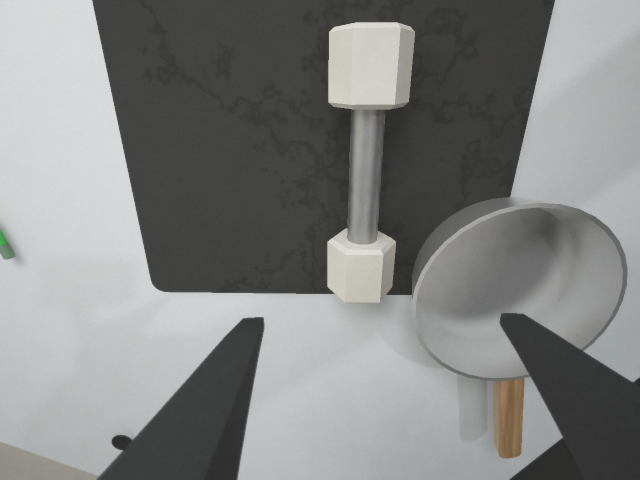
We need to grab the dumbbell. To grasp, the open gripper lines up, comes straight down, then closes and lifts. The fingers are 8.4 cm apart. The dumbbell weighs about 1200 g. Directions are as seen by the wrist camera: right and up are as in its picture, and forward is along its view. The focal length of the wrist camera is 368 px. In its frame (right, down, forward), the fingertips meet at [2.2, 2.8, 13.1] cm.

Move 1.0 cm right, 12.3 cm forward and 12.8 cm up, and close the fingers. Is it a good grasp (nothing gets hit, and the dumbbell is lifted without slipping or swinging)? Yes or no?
No
